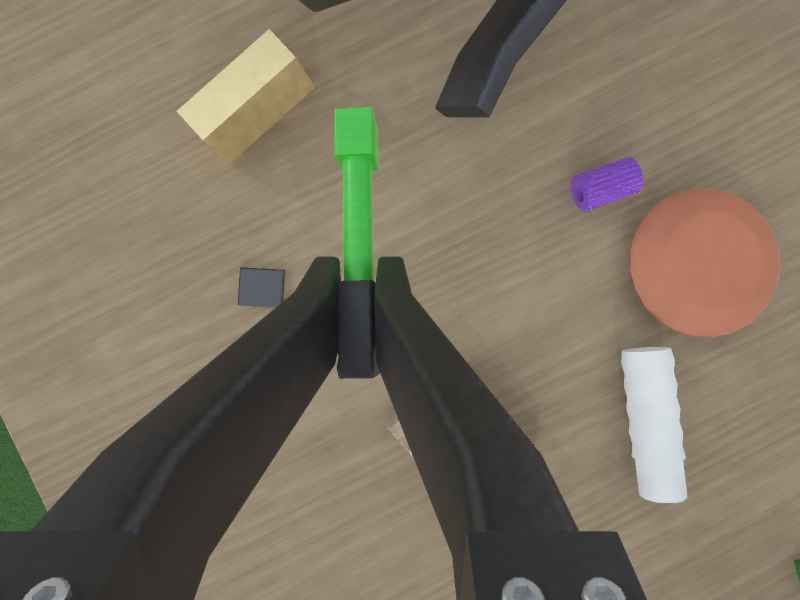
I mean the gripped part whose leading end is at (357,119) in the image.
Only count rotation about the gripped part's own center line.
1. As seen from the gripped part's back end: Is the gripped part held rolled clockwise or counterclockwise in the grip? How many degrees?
Counterclockwise, 4.1 degrees

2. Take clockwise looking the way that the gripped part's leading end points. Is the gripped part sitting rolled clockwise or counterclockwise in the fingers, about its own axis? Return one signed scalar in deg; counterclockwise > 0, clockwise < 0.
4.1
